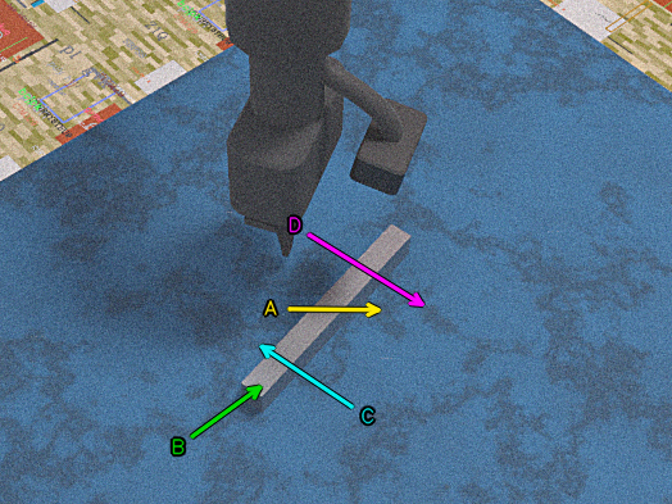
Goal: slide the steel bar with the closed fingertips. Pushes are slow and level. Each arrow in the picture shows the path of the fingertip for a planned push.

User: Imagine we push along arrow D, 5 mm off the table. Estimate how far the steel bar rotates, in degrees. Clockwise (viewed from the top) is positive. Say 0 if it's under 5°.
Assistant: 33
